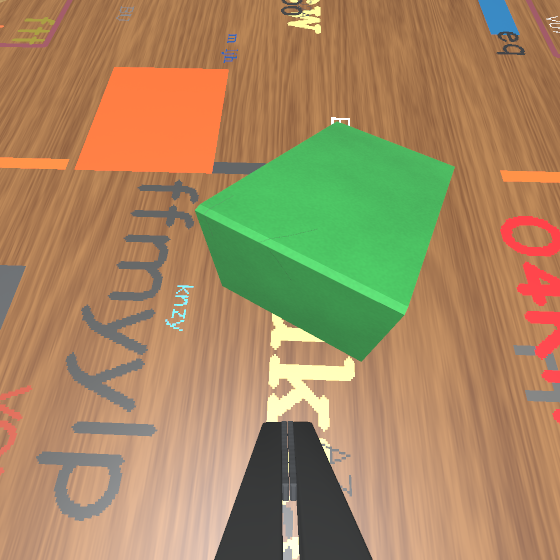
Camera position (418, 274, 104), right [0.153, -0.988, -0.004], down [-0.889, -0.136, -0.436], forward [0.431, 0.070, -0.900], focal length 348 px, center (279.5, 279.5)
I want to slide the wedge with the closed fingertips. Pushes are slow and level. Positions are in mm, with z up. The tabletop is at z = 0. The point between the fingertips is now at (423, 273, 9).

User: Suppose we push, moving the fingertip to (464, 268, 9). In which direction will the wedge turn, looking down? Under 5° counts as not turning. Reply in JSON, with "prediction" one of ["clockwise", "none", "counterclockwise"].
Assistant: {"prediction": "none"}

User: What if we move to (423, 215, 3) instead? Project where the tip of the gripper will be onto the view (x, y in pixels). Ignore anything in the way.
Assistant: (511, 466)

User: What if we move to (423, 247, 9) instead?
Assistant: (392, 445)

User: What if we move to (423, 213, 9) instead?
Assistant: (534, 468)

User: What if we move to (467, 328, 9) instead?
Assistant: (133, 249)

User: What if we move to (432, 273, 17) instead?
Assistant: (292, 389)
